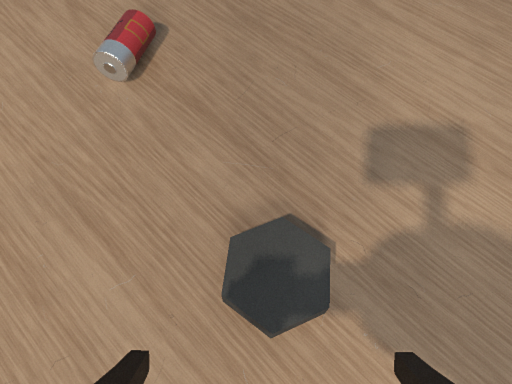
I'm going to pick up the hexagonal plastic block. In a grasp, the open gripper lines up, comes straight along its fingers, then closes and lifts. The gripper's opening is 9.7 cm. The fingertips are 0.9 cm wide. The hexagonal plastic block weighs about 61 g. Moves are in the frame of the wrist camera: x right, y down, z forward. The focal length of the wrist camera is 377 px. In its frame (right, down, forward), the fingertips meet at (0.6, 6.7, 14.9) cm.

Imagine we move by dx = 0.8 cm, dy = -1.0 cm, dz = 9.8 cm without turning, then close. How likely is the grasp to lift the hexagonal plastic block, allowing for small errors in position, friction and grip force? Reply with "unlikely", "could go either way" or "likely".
likely

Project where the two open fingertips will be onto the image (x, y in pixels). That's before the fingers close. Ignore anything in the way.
(203, 277) and (351, 279)

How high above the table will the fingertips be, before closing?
1.0 cm

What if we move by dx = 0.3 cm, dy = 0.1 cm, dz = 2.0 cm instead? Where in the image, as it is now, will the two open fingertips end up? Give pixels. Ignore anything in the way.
(168, 342) and (383, 344)

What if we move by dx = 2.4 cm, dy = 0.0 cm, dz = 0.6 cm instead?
(213, 353) and (448, 355)

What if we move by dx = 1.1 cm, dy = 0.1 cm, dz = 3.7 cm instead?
(191, 328) and (388, 329)

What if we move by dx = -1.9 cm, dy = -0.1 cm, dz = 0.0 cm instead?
(101, 357) and (346, 359)

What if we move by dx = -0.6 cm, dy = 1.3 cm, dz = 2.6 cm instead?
(152, 362) and (361, 364)

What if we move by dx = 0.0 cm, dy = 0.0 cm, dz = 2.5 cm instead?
(164, 336) and (374, 338)

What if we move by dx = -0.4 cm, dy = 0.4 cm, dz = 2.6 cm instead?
(156, 342) and (365, 344)
